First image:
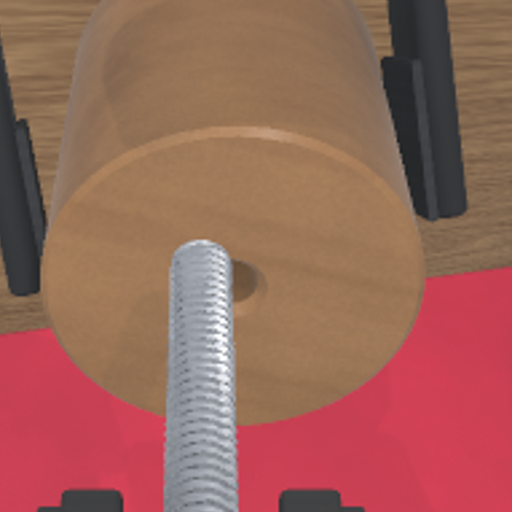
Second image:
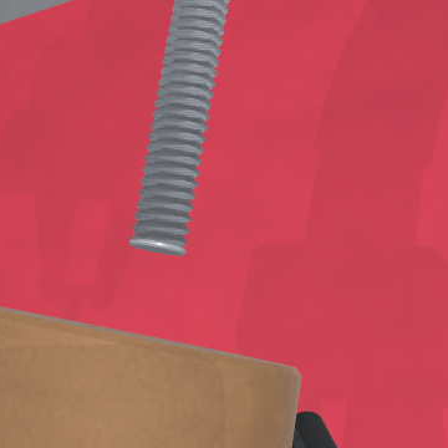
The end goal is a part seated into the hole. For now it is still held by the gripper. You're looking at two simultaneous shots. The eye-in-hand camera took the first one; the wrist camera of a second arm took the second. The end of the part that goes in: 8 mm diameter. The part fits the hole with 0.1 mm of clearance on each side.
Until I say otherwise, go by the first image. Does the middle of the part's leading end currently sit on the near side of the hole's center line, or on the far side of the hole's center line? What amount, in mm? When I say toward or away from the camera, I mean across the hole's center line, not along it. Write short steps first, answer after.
The first image: leading end at (201, 262), hole at (229, 288)
The second image: leading end at (156, 250), hole at (115, 330)
Let g be the gap along the axis, d the offset away from the first image's camera, and s the offset to the right in the first image
s ≈ -3.9 mm
In the first image it looks -3.5 mm out along the axis: 0.64 g + 0.77 d + 0.01 s = -3.5
In the second image it looks 11.5 mm out along the axis: 1.0 g + 0.01 d = 11.5
Solving: g = 11.6 mm, d = -14.2 mm
Answer: Near side, 14.2 mm
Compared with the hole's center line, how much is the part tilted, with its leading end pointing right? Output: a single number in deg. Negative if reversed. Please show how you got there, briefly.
Leading end at (201, 262)
30 mm back along its center line: (201, 432)
If it were straight, that would be at (201, 432)
The difference has a component of 0.0 px right
At about 9.07 px/mm, that's 0.0 / 9.07 = 0.0 mm
Its back end leans asin(0.0 / 30) = 0° that way
Answer: 0
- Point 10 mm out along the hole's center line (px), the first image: (230, 334)
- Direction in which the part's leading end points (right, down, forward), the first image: [0.00, -0.64, 0.77]
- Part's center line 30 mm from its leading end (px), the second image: (194, 42)
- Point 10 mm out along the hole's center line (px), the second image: (127, 265)
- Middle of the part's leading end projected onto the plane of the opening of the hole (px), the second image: (141, 337)
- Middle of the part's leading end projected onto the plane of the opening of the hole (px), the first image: (201, 209)
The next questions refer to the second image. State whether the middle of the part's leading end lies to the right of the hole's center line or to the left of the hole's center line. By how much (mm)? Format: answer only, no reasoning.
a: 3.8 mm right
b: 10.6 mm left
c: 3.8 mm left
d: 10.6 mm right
a
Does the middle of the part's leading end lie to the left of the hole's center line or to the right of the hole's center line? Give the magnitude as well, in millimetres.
Right, 3.8 mm
